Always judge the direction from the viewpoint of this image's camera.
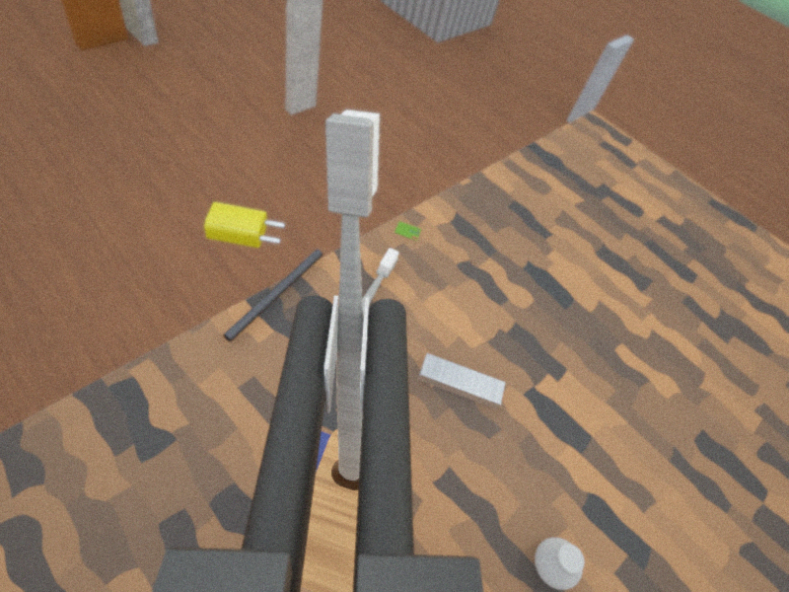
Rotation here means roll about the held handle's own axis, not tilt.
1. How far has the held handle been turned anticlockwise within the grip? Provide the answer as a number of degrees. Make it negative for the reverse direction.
-14
